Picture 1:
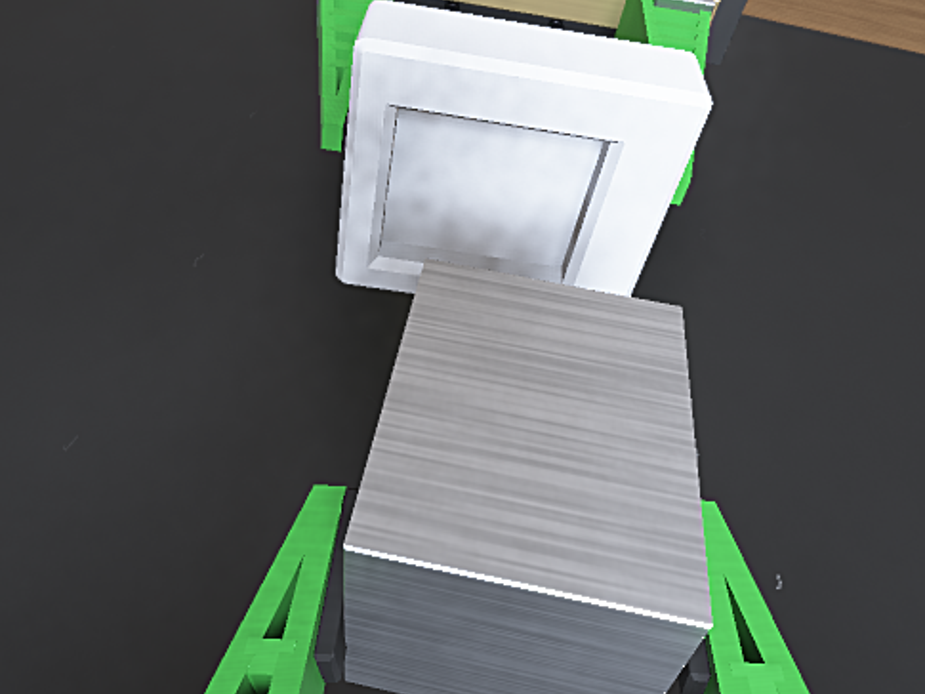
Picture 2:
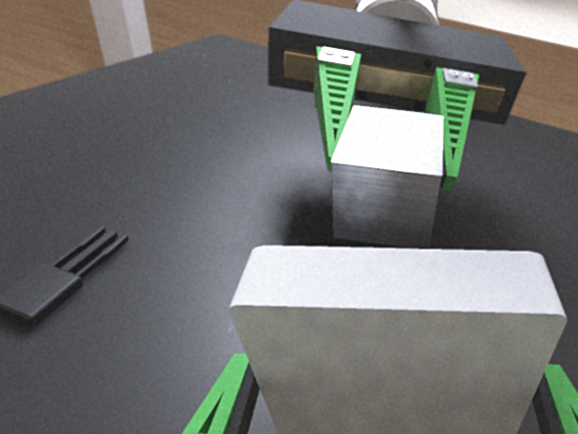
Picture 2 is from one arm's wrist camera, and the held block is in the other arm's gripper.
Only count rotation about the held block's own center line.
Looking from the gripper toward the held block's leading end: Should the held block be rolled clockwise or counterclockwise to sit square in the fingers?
counterclockwise
